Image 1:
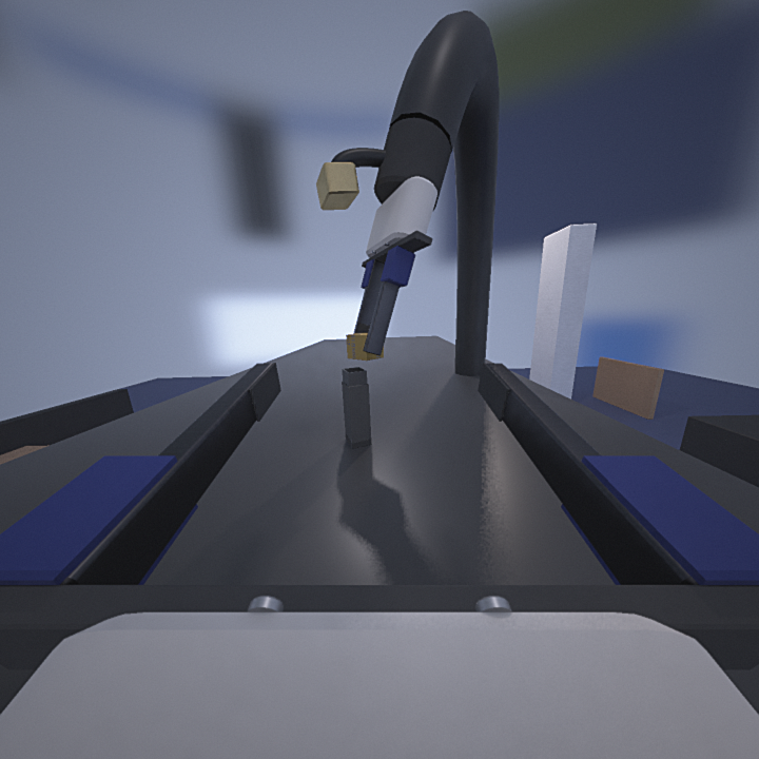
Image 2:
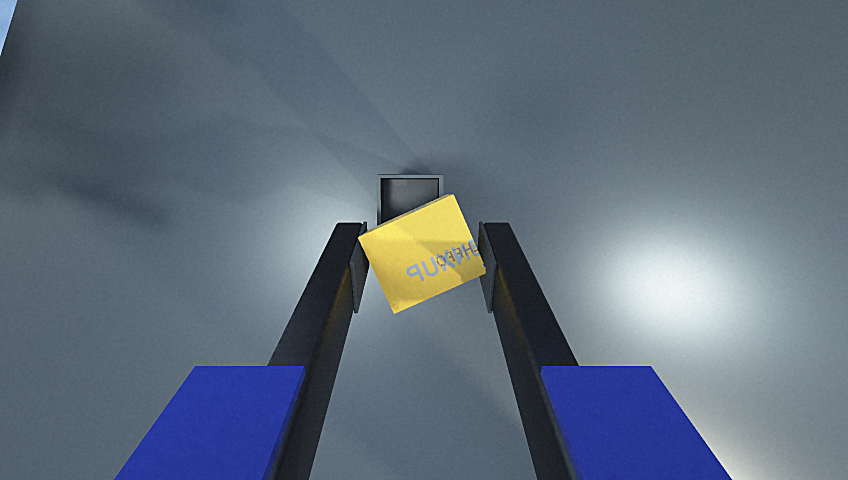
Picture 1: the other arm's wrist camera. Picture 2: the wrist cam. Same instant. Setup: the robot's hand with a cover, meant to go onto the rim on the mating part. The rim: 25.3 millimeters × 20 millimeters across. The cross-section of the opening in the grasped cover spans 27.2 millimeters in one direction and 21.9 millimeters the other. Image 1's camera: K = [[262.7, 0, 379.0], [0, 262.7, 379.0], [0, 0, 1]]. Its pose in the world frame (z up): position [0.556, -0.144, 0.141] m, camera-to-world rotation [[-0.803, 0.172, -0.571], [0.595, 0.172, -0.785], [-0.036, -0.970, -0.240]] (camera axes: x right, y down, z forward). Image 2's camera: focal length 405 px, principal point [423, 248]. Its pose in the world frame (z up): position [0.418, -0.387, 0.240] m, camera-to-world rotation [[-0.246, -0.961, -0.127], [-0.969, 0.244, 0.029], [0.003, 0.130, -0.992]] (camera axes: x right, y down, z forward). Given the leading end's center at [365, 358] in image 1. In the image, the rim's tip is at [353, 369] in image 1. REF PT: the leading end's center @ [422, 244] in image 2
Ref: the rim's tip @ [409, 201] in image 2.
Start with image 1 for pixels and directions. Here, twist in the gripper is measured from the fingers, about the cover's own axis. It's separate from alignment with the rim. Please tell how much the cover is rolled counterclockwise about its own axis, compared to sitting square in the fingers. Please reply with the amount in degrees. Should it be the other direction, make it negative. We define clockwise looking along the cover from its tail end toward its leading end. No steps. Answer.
24
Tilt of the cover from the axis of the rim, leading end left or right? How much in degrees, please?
0°
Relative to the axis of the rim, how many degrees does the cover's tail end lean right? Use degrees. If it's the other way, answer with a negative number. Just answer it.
0
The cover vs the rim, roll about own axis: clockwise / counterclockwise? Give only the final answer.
Counterclockwise
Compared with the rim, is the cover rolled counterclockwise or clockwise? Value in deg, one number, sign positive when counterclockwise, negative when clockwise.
24
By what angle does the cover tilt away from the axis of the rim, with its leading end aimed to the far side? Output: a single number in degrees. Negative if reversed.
-1
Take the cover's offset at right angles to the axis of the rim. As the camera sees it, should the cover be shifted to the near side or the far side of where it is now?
the near side
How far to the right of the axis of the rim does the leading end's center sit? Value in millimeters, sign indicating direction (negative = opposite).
13.2
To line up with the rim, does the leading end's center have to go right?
No
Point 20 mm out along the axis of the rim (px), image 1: [352, 351]
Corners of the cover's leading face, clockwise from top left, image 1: [347, 358], [364, 355], [383, 357], [366, 360]
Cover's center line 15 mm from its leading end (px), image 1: [364, 344]
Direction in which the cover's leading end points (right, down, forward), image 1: [0.04, 0.97, 0.23]
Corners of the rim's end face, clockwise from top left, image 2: [376, 174], [443, 174], [442, 227], [377, 227]
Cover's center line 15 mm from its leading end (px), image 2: [422, 250]
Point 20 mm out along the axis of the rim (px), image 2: [408, 202]
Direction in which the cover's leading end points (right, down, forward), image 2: [-0.01, -0.13, 0.99]
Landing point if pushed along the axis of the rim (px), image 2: [422, 241]
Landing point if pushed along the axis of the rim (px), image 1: [366, 367]
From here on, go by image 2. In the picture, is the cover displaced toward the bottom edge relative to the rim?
Yes
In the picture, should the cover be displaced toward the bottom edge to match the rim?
No
